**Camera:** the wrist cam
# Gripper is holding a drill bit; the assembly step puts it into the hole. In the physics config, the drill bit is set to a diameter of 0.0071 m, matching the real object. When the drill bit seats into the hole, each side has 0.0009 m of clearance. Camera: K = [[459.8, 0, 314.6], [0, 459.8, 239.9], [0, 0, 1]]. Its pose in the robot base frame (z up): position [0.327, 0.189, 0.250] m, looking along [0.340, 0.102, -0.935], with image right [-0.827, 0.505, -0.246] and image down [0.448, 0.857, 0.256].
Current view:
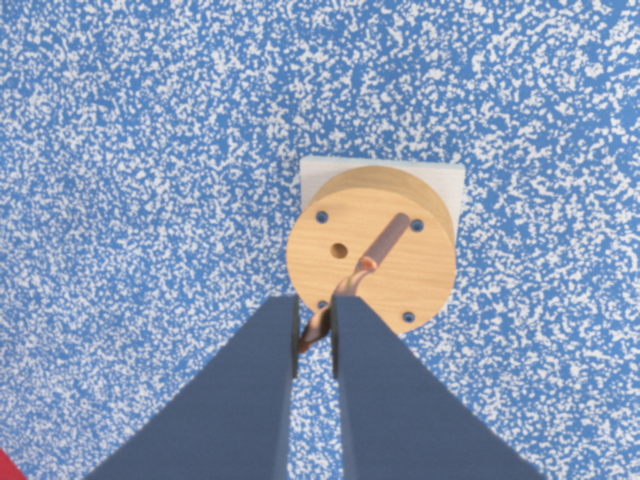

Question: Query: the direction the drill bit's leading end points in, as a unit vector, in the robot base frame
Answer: [-0.39, -0.10, -0.92]

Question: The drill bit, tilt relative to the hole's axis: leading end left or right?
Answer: Right

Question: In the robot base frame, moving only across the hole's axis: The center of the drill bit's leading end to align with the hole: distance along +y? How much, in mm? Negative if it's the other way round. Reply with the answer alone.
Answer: 7.4

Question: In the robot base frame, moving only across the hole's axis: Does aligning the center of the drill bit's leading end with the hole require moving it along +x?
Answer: Yes

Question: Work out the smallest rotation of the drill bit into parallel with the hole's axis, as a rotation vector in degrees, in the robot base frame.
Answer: [-4, -16, 3]

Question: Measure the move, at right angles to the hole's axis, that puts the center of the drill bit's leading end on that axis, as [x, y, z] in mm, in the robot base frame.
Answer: [41.0, 7.4, -6.0]

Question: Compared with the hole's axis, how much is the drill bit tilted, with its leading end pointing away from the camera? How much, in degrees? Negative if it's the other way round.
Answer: -9.9

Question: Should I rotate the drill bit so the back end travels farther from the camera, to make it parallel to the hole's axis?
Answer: No

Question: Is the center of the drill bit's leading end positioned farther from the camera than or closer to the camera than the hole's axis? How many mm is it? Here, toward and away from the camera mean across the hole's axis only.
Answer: Closer, 36.0 mm

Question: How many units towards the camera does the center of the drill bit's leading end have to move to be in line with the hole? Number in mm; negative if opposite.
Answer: -36.0
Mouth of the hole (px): (338, 251)
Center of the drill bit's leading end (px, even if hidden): (402, 219)
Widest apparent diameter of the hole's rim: 18 px
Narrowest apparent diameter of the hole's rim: 16 px
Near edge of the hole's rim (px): (341, 243)
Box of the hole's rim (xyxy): [330, 242, 347, 259]
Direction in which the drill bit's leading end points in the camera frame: [0.50, -0.49, 0.71]
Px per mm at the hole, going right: 2.1

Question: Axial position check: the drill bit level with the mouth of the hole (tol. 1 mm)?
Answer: No
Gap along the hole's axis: 21.8 mm
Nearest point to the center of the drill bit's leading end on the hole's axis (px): (328, 274)
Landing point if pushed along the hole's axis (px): (406, 199)
